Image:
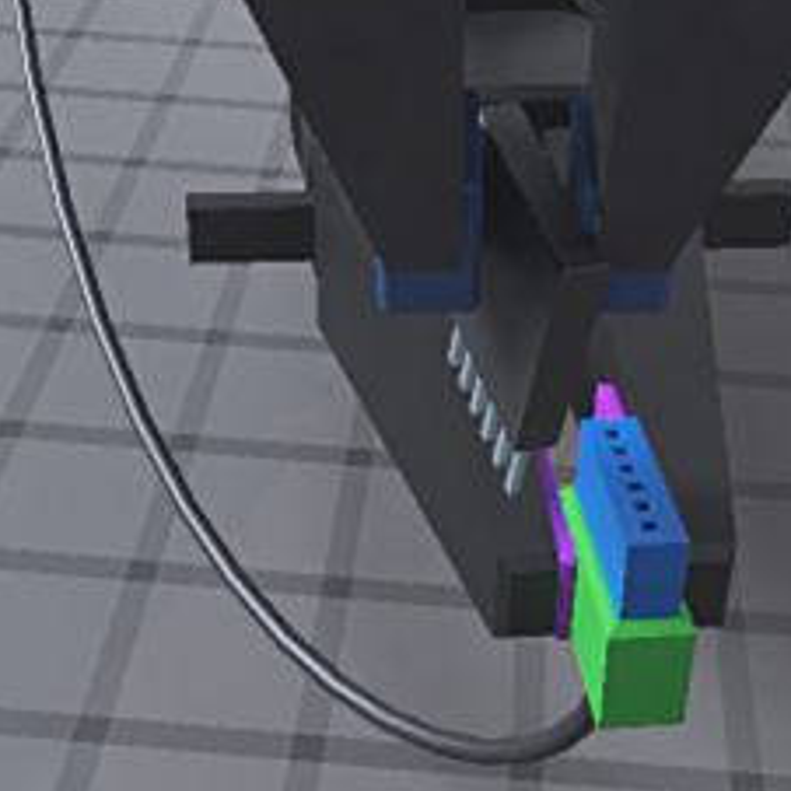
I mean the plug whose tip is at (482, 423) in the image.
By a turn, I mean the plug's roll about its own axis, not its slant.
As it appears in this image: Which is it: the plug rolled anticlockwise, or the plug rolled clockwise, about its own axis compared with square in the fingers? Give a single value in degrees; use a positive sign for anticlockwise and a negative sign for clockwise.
19
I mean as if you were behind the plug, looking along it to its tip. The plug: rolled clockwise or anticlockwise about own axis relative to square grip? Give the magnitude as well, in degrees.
19° anticlockwise
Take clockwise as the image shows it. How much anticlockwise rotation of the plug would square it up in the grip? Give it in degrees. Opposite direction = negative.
-19
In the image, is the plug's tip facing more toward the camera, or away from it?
Away
